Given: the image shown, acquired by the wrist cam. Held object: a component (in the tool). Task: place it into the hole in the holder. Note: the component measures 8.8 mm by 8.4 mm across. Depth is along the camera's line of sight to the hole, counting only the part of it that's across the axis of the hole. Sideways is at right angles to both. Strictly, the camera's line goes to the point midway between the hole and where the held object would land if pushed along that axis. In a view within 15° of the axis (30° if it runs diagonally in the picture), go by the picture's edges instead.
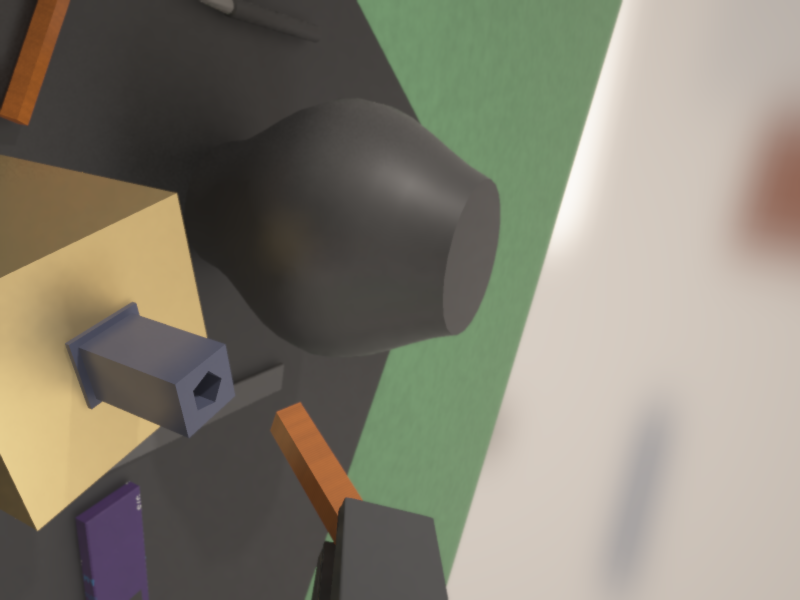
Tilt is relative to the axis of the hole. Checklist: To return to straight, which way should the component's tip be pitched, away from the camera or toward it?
The tip should be pitched 13° toward the camera.

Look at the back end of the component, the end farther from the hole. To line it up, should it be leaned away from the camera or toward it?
Away

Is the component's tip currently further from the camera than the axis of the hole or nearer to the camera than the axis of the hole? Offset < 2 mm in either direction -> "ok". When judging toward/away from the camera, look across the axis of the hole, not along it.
nearer

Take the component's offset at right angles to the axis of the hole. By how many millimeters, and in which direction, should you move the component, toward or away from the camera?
4.9 mm away from the camera

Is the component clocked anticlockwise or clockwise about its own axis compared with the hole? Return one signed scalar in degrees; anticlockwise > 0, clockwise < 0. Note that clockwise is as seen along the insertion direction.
-15

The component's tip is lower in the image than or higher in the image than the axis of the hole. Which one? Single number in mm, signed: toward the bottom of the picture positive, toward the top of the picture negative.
-0.6

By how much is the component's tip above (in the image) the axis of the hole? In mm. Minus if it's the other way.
0.6

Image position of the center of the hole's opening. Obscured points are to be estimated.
[207, 390]

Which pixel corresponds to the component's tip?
[289, 418]

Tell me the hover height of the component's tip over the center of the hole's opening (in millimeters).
25.8 mm

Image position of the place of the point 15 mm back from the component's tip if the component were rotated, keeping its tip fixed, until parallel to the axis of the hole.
[349, 441]

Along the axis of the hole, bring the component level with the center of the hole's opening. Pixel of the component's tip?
[196, 383]

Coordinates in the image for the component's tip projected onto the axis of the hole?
[298, 424]
